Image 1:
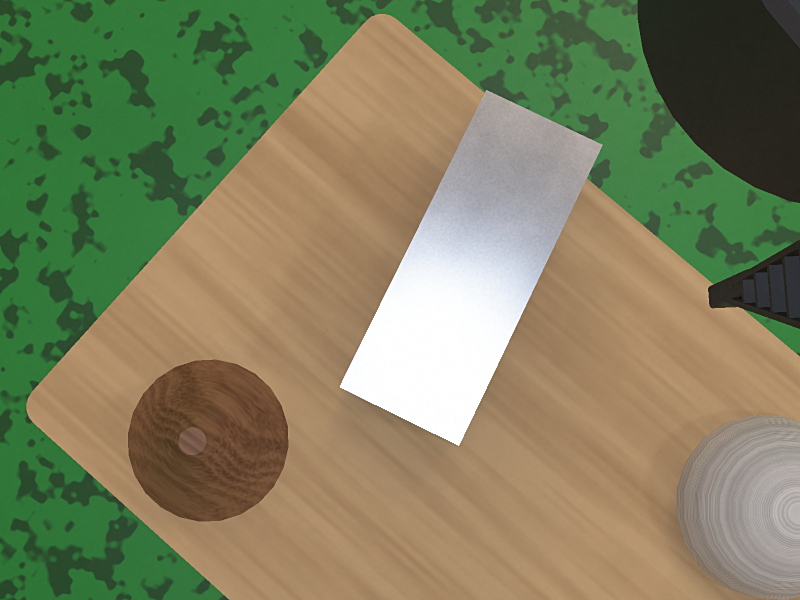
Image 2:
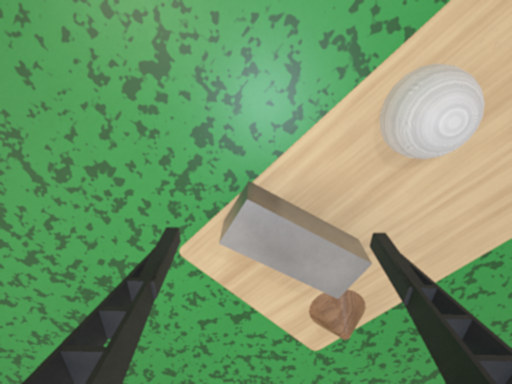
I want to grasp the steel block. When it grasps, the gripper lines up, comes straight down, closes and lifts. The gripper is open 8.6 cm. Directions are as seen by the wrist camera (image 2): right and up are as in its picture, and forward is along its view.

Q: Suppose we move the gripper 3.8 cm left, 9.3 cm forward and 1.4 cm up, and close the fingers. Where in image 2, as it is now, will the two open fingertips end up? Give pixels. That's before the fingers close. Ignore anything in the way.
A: [165, 199] and [274, 202]

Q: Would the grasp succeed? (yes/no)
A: no

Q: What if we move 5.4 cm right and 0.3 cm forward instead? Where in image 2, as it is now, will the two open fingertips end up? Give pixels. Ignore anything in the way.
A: [298, 233] and [483, 238]

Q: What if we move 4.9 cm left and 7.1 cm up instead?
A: [71, 77] and [261, 82]
